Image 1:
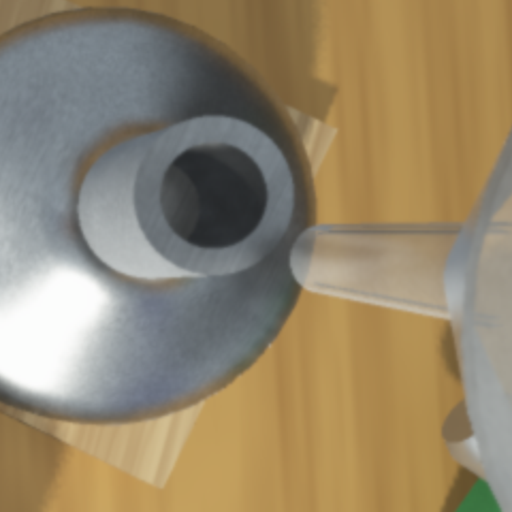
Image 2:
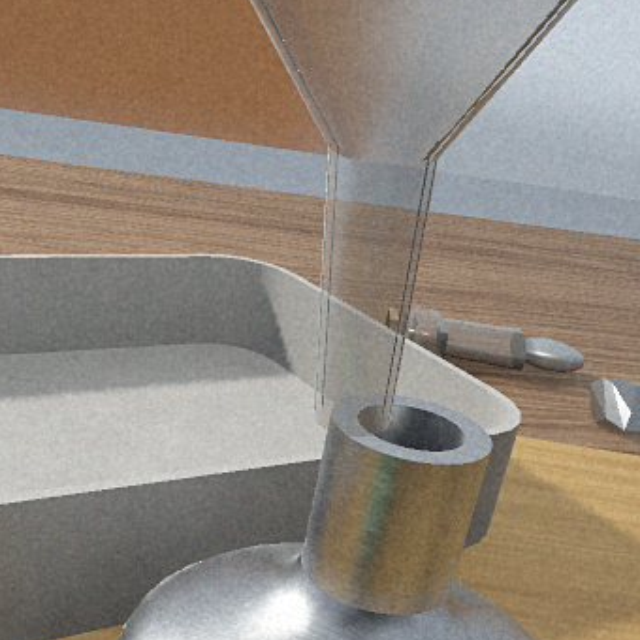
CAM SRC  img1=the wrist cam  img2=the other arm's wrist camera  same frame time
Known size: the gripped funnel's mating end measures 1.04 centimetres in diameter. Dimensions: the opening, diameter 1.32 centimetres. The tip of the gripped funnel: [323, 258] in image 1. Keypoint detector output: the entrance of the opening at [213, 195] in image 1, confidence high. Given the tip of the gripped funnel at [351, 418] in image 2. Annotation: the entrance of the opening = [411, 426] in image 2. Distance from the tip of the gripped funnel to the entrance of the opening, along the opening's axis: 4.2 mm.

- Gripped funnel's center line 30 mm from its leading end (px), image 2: [386, 127]
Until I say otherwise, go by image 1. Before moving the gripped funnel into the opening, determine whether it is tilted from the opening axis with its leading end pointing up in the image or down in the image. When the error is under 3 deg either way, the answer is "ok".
Up
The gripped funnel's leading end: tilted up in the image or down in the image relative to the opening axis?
Up
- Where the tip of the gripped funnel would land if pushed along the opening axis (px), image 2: [344, 453]
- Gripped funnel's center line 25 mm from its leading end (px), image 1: [473, 272]
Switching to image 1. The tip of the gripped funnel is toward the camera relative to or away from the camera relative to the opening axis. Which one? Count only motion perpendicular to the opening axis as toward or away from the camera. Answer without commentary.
Away
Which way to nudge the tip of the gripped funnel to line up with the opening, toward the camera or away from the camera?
Toward
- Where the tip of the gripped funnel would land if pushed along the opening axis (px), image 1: [305, 259]
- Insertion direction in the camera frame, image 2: [-0.17, 0.85, 0.49]
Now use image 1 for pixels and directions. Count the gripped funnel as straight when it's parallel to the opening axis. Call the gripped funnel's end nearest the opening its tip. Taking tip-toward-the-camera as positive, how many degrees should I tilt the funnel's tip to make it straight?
-3.5 degrees
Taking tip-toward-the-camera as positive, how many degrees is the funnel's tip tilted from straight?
3.5 degrees
